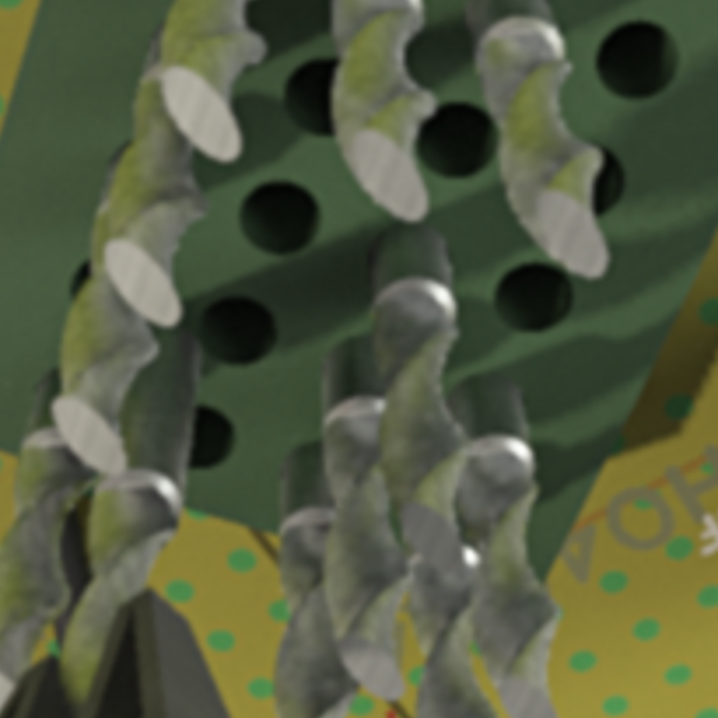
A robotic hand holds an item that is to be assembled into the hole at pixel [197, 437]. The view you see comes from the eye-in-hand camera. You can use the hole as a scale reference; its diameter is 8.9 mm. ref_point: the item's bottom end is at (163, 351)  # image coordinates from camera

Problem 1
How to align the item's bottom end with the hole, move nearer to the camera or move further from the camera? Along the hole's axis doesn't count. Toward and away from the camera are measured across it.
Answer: further
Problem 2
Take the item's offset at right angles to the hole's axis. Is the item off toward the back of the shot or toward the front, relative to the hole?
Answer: Toward the front
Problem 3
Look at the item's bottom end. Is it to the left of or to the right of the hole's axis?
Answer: left
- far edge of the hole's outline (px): (192, 469)
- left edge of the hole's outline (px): (158, 431)
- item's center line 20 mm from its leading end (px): (147, 446)
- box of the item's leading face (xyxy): [133, 324, 194, 377]
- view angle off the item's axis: 30°
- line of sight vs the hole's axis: 32°
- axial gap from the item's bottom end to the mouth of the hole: 1.2 mm
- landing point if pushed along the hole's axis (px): (164, 345)
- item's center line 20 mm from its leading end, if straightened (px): (147, 446)
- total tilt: 0°
